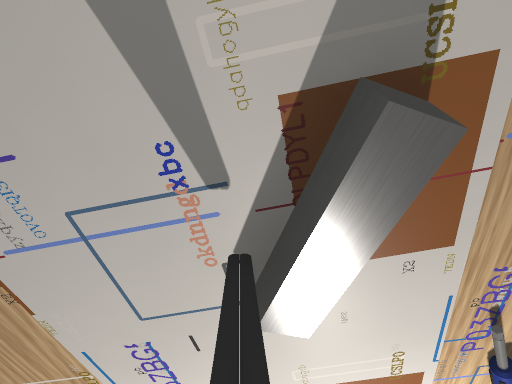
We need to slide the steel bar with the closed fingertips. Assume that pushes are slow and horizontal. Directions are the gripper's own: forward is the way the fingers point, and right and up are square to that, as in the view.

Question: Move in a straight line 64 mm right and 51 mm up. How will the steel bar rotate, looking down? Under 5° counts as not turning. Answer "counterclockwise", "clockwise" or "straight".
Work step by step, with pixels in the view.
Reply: The push goes from (239, 257) to (409, 160).
In the view, it goes mostly right.
The center of mass is at (330, 231). Projected to the push's height, it's at (333, 242).
The push's line passes above the center of mass.
Pushing right, above the center of mass, turns it clockwise.
Answer: clockwise

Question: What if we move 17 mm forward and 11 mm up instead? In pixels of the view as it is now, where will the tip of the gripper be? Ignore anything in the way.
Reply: (239, 215)

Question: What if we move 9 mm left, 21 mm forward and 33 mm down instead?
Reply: (224, 271)

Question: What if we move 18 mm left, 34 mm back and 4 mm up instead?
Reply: (190, 320)
